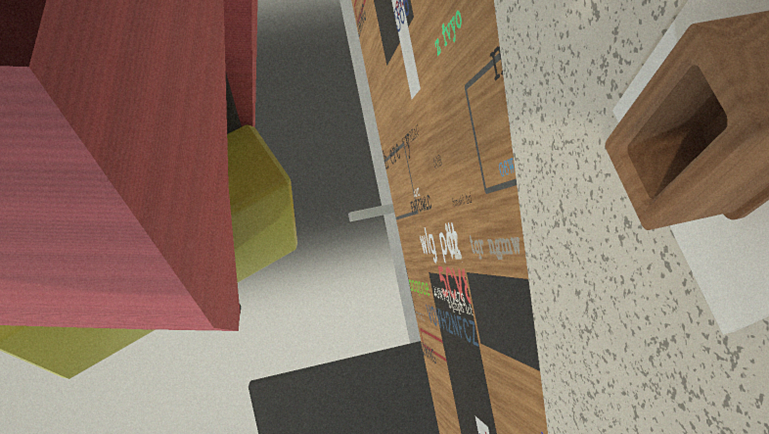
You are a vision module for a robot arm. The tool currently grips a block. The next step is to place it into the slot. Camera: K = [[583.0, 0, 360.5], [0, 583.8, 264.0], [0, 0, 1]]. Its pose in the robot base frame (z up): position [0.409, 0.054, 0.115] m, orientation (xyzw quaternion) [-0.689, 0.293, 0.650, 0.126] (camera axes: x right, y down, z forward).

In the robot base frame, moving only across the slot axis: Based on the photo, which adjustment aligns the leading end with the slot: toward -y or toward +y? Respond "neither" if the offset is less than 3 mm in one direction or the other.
neither

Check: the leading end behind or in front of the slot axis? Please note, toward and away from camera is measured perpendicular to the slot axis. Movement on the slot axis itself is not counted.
in front

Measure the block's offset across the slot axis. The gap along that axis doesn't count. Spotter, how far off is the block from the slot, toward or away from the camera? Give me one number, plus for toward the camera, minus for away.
+3.1 mm

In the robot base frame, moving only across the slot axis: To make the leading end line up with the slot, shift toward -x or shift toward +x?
-x

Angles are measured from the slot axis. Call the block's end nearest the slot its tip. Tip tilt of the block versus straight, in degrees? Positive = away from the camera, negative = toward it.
+10°

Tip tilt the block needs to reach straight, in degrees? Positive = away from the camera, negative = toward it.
-10°

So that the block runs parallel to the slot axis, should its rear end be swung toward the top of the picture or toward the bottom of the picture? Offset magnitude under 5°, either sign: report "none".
up

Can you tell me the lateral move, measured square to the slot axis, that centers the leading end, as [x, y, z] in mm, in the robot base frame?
[-5.5, -1.6, 0.0]

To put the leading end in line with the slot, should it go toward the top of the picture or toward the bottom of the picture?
down

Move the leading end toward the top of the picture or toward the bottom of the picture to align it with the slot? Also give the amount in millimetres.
4.9 mm down

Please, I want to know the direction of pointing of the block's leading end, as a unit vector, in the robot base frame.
[0.07, 0.33, -0.94]

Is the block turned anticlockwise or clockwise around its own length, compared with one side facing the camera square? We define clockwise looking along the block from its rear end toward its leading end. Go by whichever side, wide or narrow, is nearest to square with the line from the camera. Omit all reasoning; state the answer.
anticlockwise

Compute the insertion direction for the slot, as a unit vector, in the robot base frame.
[0.00, 0.00, -1.00]
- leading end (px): (277, 190)
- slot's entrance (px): (665, 138)
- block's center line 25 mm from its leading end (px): (160, 254)
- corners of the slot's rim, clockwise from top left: (689, 61), (725, 124), (646, 202), (620, 149)
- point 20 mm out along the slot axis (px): (581, 155)
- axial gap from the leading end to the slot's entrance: 85.2 mm
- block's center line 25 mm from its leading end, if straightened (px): (148, 216)
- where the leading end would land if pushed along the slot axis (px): (672, 114)
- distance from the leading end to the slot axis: 5.8 mm
